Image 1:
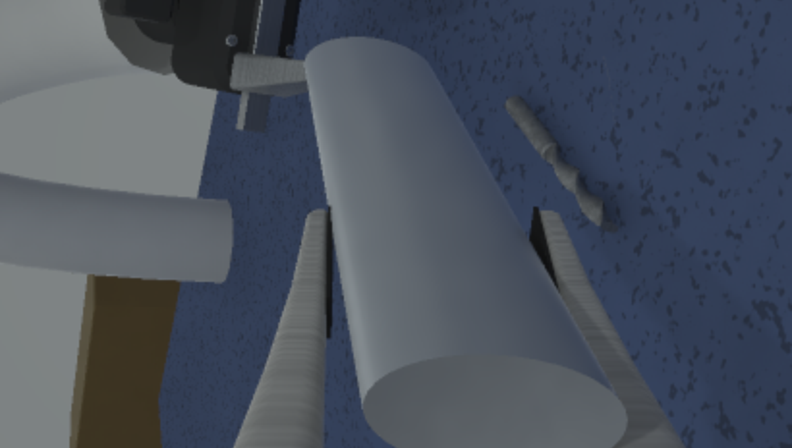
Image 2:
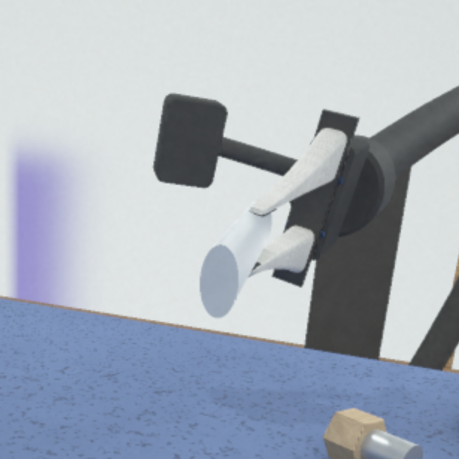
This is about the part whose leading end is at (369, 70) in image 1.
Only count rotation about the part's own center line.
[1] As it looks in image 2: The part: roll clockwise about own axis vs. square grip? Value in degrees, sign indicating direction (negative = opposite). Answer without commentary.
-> -11
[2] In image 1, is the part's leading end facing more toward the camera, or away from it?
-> Away
